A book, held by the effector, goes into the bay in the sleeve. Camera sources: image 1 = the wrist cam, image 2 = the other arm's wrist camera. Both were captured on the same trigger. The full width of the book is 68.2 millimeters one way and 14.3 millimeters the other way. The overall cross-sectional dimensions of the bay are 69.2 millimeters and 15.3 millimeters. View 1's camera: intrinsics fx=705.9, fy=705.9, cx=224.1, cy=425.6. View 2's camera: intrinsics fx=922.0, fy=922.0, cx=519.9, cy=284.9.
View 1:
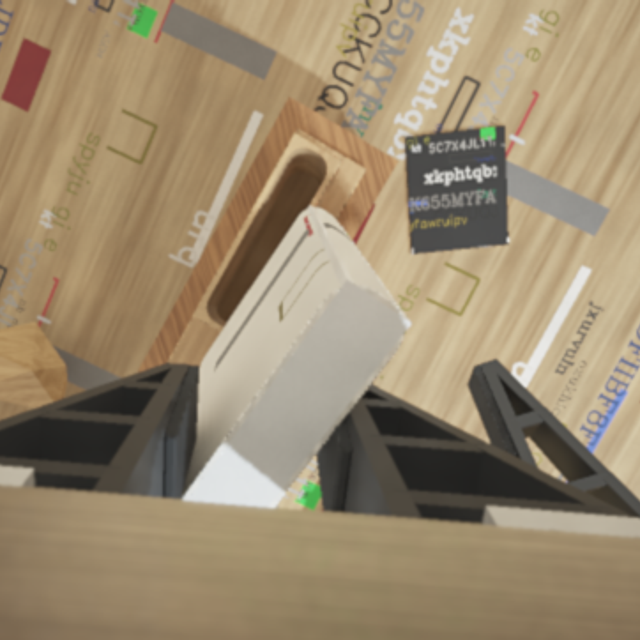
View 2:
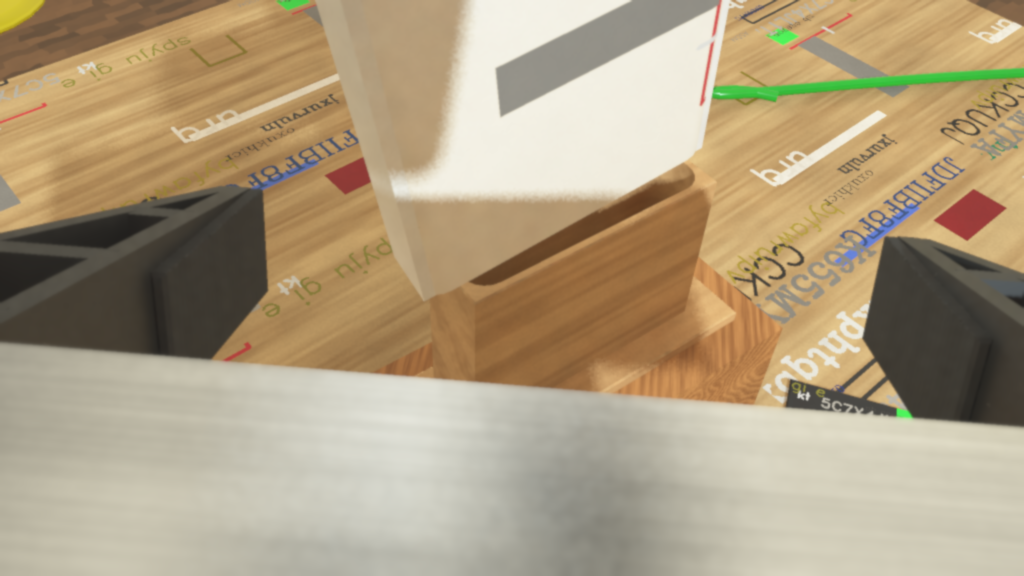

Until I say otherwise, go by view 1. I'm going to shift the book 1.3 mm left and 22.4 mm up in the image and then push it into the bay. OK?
Not yet. Swing the book's top 13 degrees up in the image, pivoting on its tip. Roll it 4 degrees counterclockwise, as seen from its top. Then make that move, and slide it straight in.

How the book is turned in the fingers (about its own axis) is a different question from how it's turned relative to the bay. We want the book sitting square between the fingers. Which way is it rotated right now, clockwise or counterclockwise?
Right now it's rotated clockwise, by 30°.

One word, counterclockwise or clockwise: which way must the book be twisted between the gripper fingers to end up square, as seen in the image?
counterclockwise
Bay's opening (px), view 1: [265, 239]
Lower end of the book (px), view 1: [267, 302]
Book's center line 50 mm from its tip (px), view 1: [265, 342]
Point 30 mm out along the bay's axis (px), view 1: [263, 230]
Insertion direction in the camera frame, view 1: [0.08, -0.16, 0.98]
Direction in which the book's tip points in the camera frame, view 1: [0.07, -0.38, 0.92]
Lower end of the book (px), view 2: [554, 199]
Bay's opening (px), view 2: [579, 214]
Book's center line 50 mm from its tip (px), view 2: [549, 14]
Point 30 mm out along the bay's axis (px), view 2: [590, 111]
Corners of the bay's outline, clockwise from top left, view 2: [439, 253], [664, 147], [705, 179], [477, 293]
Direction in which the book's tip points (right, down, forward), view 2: [0.05, 0.51, 0.86]
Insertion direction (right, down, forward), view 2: [-0.04, 0.68, 0.73]
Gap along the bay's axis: 23.2 mm
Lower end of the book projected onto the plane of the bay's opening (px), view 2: [547, 277]
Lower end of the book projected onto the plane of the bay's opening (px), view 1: [268, 303]
